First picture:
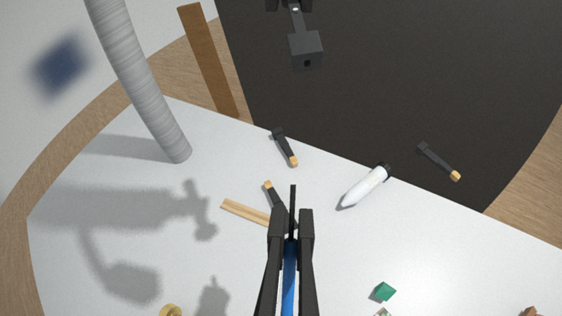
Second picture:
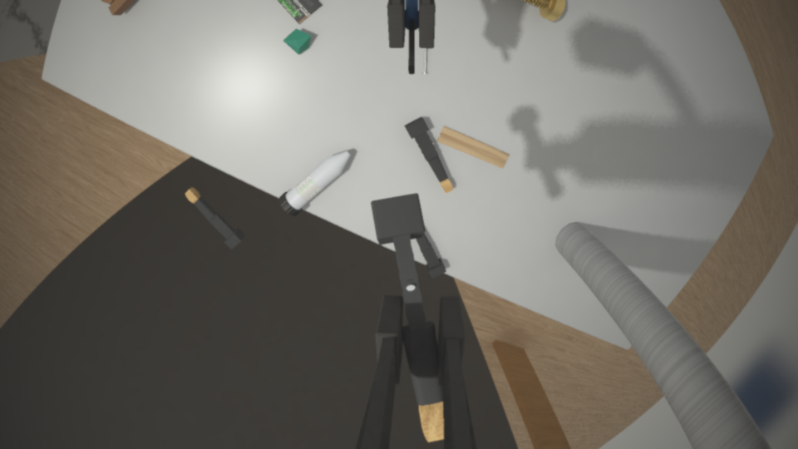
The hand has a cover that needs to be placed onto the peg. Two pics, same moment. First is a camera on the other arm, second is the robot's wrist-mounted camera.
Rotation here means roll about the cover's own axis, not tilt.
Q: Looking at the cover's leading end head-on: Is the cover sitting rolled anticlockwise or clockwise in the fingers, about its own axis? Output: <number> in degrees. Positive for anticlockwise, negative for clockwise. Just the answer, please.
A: 4

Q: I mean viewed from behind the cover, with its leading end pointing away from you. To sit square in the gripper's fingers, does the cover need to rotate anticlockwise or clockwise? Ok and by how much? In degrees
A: 4° anticlockwise

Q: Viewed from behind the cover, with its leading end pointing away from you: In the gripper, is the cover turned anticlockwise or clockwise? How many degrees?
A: 4° clockwise
